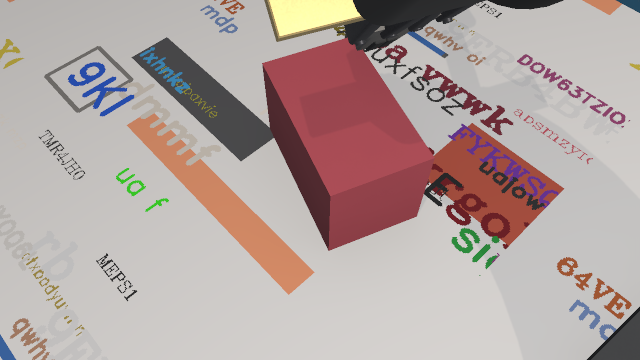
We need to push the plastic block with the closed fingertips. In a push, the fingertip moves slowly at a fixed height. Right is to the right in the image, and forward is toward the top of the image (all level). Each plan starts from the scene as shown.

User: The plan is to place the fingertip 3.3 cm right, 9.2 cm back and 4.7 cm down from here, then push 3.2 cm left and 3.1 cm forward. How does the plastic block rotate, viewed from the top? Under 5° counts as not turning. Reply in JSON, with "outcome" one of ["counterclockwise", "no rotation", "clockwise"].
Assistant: {"outcome": "no rotation"}

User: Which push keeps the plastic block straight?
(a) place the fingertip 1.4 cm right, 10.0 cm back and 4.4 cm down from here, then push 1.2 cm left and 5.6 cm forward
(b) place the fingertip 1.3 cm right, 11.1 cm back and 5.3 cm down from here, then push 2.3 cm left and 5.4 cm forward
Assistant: (b)

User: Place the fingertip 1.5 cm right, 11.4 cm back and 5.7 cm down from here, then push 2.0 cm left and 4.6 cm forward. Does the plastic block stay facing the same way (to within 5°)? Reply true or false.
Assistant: true
